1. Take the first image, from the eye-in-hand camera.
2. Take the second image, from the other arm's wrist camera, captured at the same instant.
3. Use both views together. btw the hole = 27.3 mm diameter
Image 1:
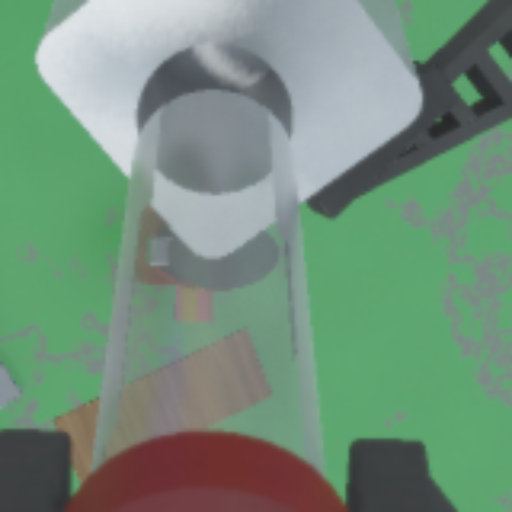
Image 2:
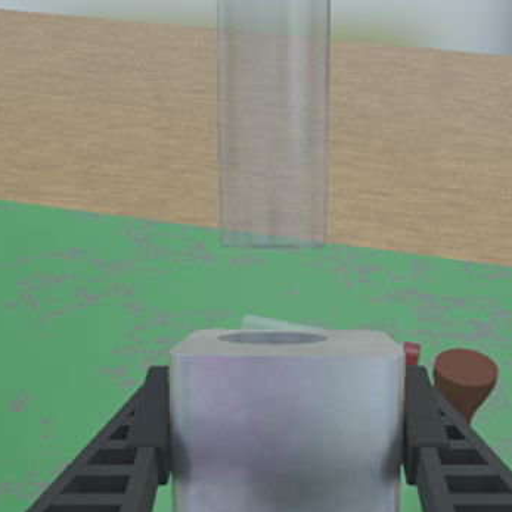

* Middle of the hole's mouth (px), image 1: [214, 120]
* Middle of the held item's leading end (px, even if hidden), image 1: [213, 166]
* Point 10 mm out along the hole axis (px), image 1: [214, 141]
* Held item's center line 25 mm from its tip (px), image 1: [212, 229]
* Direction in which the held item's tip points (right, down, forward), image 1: [0.01, -0.52, 0.85]
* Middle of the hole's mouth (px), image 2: [272, 337]
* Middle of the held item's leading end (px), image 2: [273, 248]
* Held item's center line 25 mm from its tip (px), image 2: [273, 142]
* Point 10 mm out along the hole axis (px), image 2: [273, 297]
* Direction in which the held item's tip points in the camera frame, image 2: [0.00, 0.99, 0.17]
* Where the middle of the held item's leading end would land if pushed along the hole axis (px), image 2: [273, 337]
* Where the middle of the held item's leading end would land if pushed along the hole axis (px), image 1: [214, 120]
